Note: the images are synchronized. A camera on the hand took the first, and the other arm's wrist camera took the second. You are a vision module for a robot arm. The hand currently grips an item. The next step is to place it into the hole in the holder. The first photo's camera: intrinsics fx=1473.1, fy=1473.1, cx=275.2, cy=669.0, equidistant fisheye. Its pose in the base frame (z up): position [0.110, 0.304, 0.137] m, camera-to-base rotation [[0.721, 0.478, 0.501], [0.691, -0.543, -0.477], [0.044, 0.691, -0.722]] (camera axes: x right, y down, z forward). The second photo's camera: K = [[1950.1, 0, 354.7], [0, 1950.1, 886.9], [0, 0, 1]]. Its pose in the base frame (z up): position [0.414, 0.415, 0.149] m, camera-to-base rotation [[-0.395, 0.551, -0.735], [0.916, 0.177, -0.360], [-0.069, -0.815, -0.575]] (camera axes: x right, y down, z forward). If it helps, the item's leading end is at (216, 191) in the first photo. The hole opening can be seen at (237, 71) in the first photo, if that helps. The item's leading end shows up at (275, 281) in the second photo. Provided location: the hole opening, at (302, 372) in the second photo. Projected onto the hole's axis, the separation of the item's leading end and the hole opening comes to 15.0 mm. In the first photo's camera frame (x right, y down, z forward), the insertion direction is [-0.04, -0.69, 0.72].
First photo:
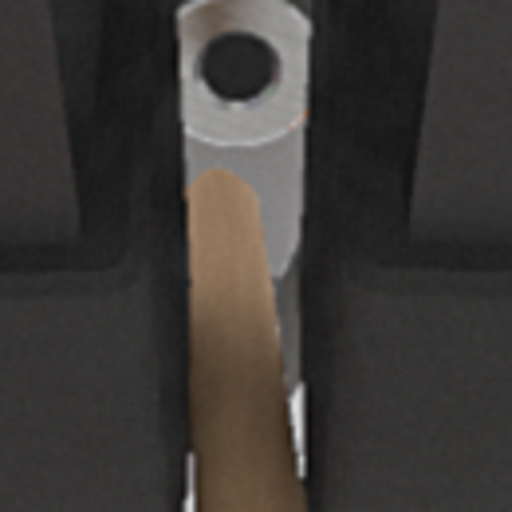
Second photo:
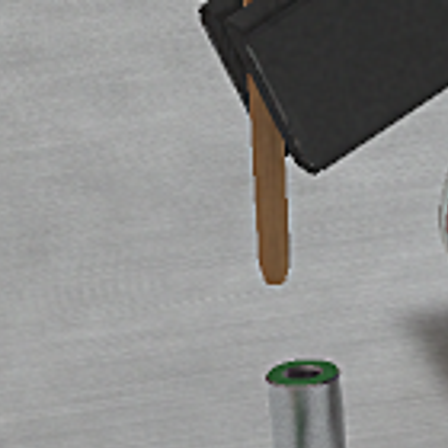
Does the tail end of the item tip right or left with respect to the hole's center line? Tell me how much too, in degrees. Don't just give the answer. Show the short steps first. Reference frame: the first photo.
Tip at (216, 191)
30 mm back along its center line: (242, 443)
If it were straight, that would be at (224, 461)
The difference has a component of 19.8 px right
At about 21.23 px/mm, that's 19.8 / 21.23 = 0.9 mm
Its tail end leans asin(0.9 / 30) = 2° that way, so its tip points left
Answer: right, 2°

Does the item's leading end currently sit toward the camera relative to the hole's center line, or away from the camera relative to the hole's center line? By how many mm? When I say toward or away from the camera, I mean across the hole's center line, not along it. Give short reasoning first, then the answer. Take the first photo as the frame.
The first photo: tip at (216, 191), hole at (237, 71)
The second photo: tip at (275, 281), hole at (302, 372)
Let g be the gap along the axis, d the offset away from the first photo's camera, and s the offset to the right in the first photo
s ≈ -1.7 mm
In the first photo it looks 7.7 mm out along the axis: 0.35 g + 0.94 d + 0.02 s = 7.7
In the second photo it looks 14.3 mm out along the axis: 0.94 g - 0.11 d - 0.33 s = 14.3
Solving: g = 14.9 mm, d = 2.7 mm
Answer: away, 2.7 mm

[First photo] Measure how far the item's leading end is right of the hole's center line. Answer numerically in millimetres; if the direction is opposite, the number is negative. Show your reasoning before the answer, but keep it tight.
Tip at (216, 191), hole at (237, 71)
Gap along the axis ≈ 15.0 mm
Pushed straight in, it lands at (214, 106)
Its miss has a component of 24.2 px left
Scale that way ≈ 13.86 px/mm
Offset = 24.2 / 13.86 = 1.7 mm
Answer: -1.7

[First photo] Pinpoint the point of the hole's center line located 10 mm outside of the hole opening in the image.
(240, 123)

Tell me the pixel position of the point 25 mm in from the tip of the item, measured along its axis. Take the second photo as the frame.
(266, 118)

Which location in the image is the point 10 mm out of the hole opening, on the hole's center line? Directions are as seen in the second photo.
(297, 311)

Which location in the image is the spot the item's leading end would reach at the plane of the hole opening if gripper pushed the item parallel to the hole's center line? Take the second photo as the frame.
(283, 372)

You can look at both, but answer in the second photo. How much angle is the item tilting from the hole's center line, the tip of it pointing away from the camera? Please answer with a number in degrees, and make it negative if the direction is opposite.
+1

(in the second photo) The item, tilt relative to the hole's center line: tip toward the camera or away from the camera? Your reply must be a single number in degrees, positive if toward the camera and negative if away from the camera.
-1

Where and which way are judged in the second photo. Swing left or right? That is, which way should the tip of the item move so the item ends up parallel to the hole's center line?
right
